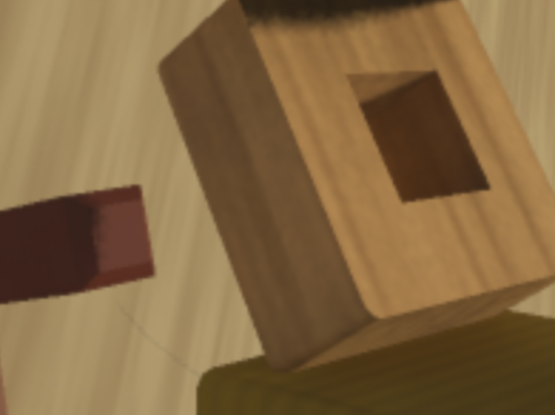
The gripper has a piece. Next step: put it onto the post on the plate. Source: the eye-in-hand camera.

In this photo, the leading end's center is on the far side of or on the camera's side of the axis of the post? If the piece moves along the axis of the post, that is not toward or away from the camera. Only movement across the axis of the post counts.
Far side
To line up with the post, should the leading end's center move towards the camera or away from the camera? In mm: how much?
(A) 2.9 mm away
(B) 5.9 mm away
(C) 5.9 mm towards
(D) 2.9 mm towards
D
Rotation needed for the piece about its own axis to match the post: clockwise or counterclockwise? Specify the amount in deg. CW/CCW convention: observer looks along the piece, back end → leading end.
2° counterclockwise
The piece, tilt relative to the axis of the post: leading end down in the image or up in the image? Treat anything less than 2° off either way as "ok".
Down
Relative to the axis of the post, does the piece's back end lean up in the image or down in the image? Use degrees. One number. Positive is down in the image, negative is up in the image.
-19
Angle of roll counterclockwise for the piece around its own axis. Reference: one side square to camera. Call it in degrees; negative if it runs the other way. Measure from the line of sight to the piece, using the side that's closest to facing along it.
-19
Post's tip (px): (120, 235)
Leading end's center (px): (330, 196)
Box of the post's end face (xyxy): [88, 199, 150, 272]
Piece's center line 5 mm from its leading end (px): (380, 161)
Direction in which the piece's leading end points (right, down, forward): [-0.63, 0.51, 0.58]
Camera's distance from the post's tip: 9.6 cm
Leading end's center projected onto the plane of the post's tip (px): (152, 229)
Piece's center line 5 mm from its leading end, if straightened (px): (387, 186)
